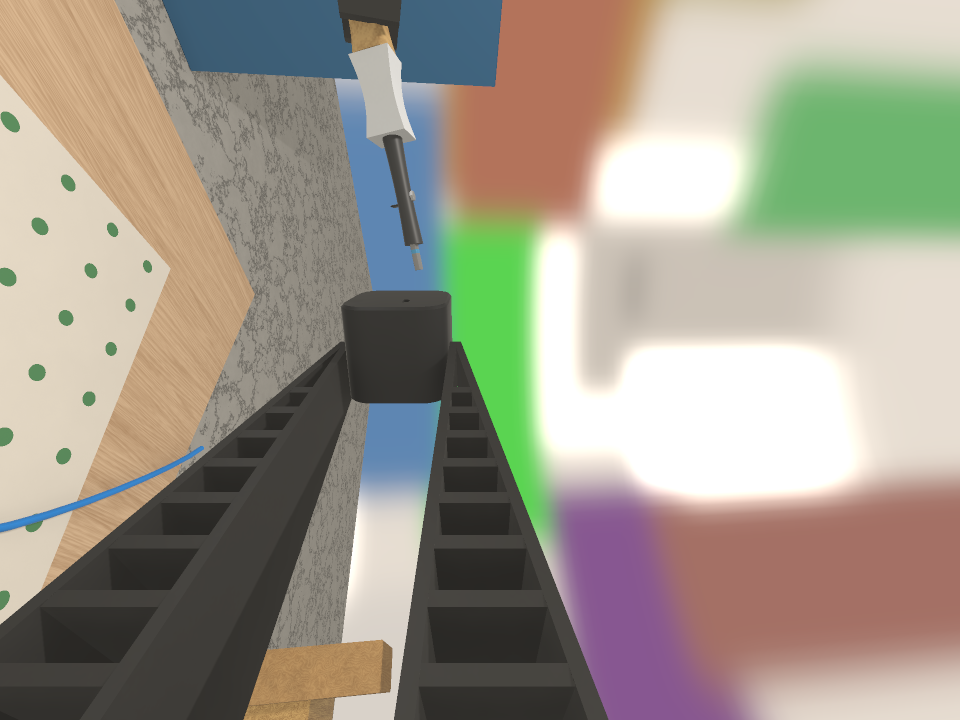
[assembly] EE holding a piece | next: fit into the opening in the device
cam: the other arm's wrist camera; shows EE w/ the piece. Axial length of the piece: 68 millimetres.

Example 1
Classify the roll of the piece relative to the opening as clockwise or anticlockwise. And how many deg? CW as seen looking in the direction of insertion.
Can't tell exactly from this view: somewhere between 17° clockwise and 18° anticlockwise. A closer look or another angle would help.
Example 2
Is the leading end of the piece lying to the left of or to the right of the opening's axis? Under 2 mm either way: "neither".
Right
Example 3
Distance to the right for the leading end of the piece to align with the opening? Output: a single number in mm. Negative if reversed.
-4.1
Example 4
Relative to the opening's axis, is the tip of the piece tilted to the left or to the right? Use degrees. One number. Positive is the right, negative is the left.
9
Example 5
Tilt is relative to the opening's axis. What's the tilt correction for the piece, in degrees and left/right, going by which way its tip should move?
9° left
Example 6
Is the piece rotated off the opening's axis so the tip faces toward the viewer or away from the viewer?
Toward
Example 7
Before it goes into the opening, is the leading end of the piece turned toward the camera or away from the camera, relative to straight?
toward
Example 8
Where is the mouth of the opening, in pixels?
(406, 300)
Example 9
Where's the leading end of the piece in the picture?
(419, 269)
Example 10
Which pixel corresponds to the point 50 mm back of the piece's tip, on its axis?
(377, 66)
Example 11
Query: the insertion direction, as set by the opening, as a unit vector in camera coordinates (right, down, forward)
[0.00, 0.95, 0.32]
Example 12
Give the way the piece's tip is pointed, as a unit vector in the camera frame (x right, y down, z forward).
[0.17, 0.96, 0.23]
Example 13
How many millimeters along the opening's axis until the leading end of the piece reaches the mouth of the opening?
8.6 mm
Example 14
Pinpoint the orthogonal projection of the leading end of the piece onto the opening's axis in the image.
(404, 270)
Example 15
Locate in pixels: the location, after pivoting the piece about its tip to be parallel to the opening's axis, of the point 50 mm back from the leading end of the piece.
(409, 54)
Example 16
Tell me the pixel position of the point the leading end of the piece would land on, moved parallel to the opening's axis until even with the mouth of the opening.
(420, 300)
